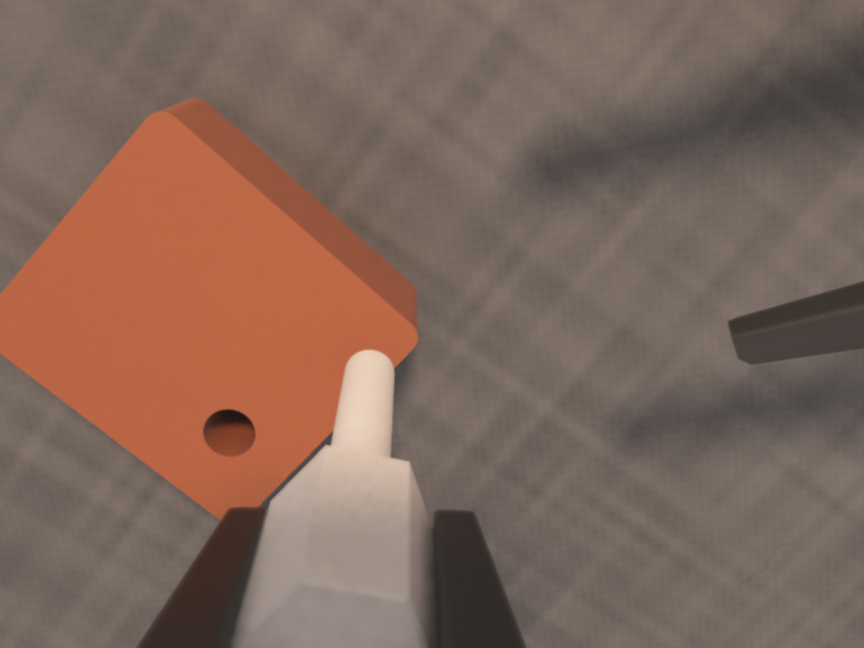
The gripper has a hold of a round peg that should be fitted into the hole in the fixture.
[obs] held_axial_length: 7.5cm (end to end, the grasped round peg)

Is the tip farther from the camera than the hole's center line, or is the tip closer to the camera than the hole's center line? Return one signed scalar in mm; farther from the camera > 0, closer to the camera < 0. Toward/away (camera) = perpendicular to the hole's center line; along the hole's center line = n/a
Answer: -22
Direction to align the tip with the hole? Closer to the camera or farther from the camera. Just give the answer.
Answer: farther
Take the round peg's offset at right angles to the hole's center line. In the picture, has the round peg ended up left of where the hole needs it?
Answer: No
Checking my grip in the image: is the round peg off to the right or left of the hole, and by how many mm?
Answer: Right, 21 mm
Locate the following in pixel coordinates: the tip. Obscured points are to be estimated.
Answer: [369, 373]
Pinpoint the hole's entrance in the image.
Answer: [229, 433]
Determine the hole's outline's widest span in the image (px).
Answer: 53
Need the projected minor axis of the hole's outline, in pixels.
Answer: 47
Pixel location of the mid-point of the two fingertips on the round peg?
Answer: [352, 528]
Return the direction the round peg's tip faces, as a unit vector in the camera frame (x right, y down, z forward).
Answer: [-0.02, -0.32, 0.95]
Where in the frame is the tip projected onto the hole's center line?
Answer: [221, 452]
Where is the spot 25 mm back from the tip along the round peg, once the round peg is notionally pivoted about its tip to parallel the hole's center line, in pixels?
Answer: [362, 436]
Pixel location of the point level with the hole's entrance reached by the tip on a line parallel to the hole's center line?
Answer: [371, 357]
